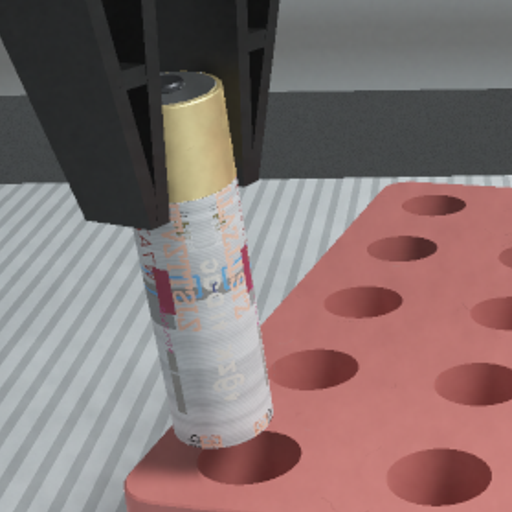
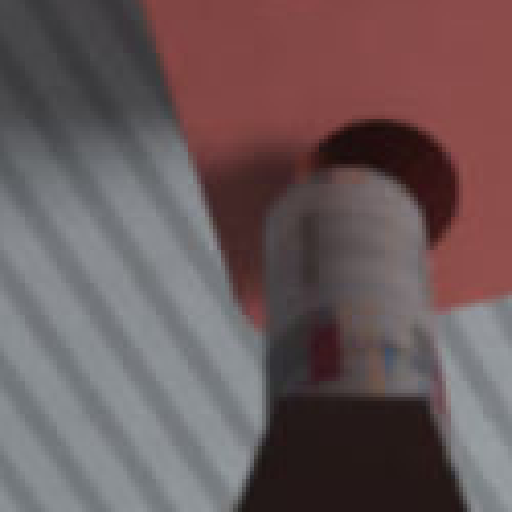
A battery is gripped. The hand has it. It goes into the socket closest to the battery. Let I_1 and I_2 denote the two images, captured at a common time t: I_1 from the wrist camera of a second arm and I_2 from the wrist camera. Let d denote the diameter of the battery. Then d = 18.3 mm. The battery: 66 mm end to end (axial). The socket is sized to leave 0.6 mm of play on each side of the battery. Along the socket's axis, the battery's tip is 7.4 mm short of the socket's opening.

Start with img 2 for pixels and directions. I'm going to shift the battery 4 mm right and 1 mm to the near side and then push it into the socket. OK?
No. Swing the battery's tail end 6.5° to the near side, pivoting on its tip. Then make that move, and push it straight in.
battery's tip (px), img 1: (224, 420)
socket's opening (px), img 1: (249, 456)
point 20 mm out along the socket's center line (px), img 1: (240, 361)
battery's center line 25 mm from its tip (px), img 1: (203, 304)
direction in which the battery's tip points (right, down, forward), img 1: [0.04, 0.89, 0.46]
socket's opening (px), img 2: (377, 194)
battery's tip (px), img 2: (343, 234)
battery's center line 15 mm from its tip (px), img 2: (349, 315)
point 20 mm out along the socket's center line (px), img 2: (385, 279)
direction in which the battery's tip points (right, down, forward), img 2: [-0.04, -0.40, 0.92]
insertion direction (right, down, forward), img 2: [-0.03, -0.29, 0.96]
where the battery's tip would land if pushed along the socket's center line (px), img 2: (341, 204)
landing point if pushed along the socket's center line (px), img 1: (227, 454)
